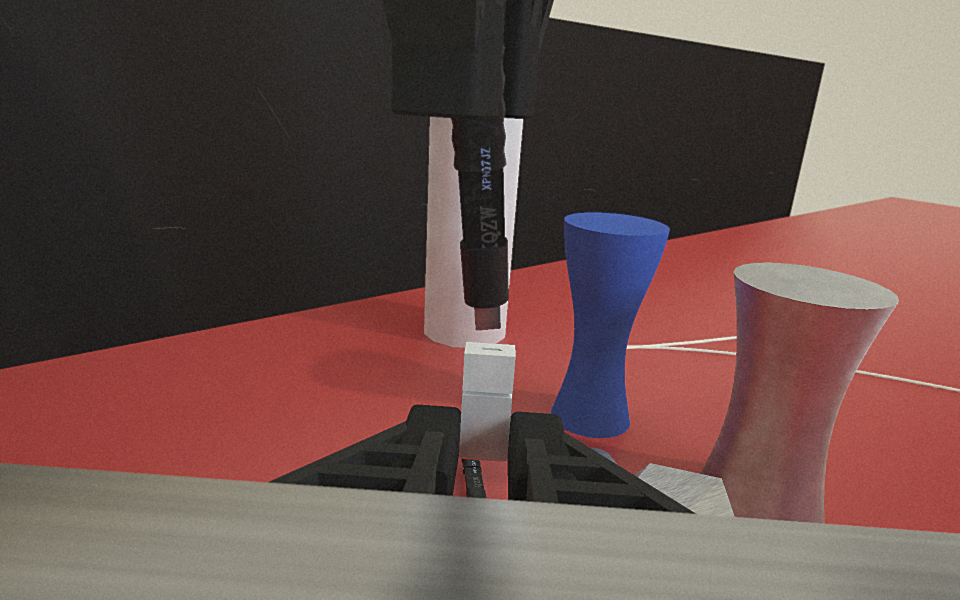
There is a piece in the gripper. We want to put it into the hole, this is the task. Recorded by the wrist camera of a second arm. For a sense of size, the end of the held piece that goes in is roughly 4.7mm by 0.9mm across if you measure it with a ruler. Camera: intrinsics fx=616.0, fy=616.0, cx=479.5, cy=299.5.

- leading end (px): (488, 328)
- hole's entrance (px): (490, 349)
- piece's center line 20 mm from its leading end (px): (483, 239)
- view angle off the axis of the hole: 68 deg
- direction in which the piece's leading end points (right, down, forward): [0.04, 0.77, 0.64]
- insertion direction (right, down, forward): [-0.06, 0.95, 0.31]
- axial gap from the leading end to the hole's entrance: 6.4 mm
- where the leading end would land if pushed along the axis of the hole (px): (486, 359)
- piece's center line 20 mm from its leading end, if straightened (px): (494, 222)
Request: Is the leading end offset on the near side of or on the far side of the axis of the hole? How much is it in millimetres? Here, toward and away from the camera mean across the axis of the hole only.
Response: near side, 5.4 mm
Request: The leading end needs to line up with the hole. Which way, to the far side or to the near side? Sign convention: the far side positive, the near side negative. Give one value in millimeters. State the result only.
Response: 5.4
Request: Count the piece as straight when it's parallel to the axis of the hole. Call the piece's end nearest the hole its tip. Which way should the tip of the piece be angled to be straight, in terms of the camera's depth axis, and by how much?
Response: Toward the camera, 22°
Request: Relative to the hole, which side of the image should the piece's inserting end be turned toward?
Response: Left
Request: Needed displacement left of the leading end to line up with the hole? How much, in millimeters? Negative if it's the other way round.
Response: -0.7
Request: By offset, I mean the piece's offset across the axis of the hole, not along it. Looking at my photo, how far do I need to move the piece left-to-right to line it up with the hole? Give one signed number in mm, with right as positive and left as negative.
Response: +0.7 mm
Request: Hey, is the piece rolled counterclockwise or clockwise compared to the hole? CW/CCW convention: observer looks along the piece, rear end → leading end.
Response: counterclockwise
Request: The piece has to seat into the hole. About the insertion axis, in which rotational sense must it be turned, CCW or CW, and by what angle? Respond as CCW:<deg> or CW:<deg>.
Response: CW:7
